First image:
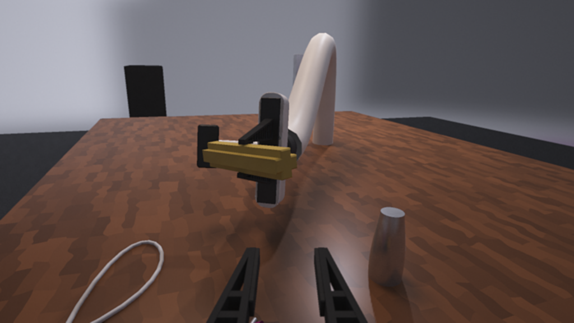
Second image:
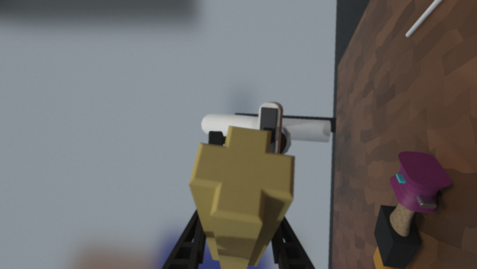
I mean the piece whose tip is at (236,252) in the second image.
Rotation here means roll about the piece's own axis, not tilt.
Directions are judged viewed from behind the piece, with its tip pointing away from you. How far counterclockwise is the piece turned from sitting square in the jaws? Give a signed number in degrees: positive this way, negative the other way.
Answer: -8

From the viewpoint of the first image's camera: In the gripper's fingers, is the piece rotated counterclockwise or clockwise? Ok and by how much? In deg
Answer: Counterclockwise, 8°
